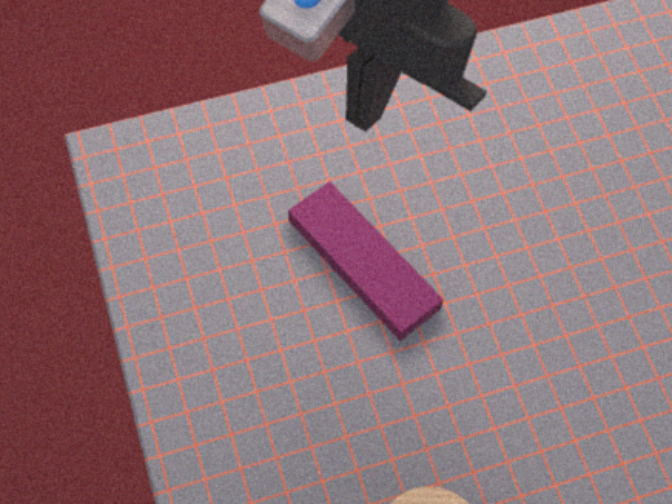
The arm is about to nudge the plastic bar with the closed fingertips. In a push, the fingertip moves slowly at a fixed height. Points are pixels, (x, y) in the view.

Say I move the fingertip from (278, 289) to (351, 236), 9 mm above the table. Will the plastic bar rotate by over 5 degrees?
Yes
